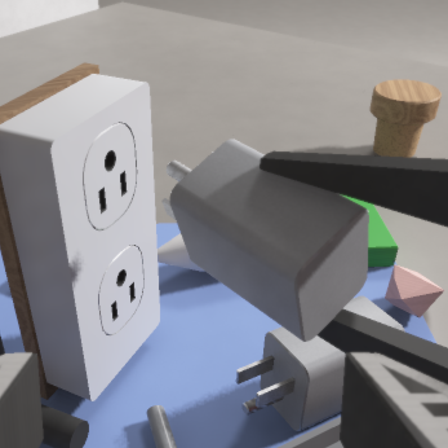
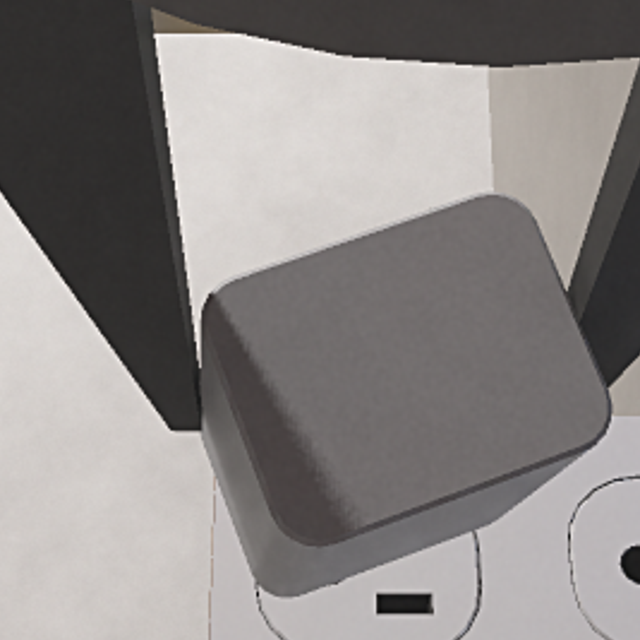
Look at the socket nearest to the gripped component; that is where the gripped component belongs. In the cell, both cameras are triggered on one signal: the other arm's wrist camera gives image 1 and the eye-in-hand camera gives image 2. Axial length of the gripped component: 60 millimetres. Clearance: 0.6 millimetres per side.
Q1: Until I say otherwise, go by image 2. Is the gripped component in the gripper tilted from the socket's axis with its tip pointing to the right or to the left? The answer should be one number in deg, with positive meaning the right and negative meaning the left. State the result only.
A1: -6
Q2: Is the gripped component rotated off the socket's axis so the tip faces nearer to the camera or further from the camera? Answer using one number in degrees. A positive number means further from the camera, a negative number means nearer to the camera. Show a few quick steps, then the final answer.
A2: If it were straight, the gripped component would be seen about 31° from end-on
It's seen about 12° from end-on
Its tail end leans 31 - 12 = 19° nearer to the camera, so its tip points further from the camera
So: 19
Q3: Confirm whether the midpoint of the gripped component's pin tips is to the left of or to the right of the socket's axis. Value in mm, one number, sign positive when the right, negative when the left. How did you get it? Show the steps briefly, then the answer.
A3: Tip at (341,483), socket at (368,564)
Gap along the axis ≈ 24.0 mm
Pushed straight in, it lands at (337,568)
Its miss has a component of 30.3 px to the left
Scale that way ≈ 6.78 px/mm
Offset = 30.3 / 6.78 = 4.5 mm
So: -4.5
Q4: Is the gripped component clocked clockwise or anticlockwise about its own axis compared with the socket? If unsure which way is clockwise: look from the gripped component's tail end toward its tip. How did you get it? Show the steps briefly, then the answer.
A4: Across its tip, its midline runs from (322,434) to (360,533)
Matched to the socket, that would run from (341,431) to (341,536)
So it's rolled about 22° anticlockwise
So: Anticlockwise
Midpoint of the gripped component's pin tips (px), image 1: (175,181)
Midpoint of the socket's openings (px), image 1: (111,177)
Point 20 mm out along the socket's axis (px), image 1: (165,190)
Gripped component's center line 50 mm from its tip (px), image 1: (302,260)
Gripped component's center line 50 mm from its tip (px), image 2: (392,390)
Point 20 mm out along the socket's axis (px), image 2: (374,495)
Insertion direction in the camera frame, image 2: [0.00, 0.52, 0.85]
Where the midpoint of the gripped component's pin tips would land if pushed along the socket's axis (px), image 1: (109,165)
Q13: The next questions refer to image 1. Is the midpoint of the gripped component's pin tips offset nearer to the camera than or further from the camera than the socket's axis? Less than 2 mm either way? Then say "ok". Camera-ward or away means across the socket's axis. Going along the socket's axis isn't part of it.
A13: Nearer
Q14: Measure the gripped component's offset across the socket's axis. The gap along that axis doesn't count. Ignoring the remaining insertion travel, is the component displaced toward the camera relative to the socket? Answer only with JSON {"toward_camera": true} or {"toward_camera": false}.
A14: {"toward_camera": true}
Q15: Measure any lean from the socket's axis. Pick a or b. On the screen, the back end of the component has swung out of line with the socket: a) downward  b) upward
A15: a
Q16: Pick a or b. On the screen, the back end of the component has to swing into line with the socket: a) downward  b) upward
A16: b
